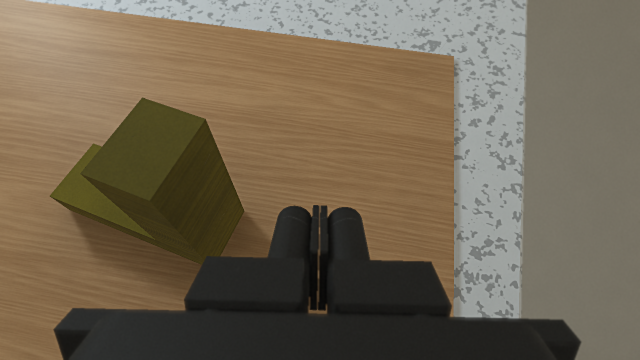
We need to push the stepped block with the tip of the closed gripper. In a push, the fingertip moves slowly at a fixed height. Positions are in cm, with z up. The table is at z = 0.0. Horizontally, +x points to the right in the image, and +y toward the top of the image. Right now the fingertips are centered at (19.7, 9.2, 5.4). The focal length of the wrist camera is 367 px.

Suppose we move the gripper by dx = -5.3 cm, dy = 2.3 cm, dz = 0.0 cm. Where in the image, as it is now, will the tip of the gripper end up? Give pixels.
(162, 166)

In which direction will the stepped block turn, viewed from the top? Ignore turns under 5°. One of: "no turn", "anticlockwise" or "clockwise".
no turn

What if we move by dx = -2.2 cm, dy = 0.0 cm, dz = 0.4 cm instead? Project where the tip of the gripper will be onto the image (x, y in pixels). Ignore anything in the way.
(246, 226)

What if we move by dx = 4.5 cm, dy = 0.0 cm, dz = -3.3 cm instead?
(435, 261)
